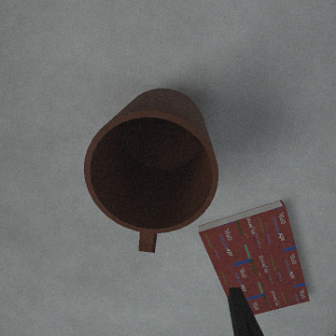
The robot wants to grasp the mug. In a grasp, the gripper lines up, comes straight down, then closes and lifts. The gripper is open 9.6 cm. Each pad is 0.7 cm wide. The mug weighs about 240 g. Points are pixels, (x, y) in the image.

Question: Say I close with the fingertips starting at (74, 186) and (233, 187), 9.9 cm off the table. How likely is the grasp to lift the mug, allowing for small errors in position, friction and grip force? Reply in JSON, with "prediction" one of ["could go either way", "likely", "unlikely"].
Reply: {"prediction": "likely"}
